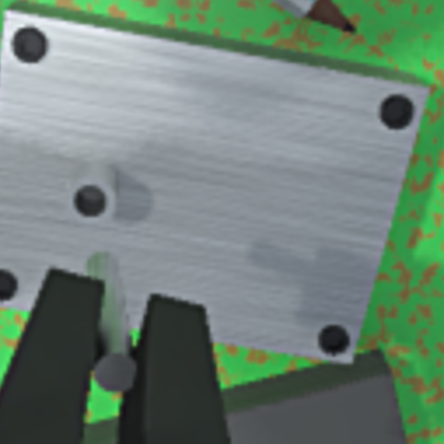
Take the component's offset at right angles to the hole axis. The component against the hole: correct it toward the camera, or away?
away

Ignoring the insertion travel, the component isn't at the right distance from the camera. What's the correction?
Move it farther from the camera.

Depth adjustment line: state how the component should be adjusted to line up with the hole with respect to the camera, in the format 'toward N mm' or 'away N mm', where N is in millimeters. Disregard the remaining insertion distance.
away 1.2 mm

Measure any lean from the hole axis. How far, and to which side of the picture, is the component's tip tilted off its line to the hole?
5.4° to the left

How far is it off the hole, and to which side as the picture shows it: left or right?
4.3 mm to the right

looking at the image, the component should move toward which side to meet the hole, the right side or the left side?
the left side

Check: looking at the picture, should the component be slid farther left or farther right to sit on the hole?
Farther left

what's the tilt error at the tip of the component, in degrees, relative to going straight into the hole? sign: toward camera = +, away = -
-2.0°
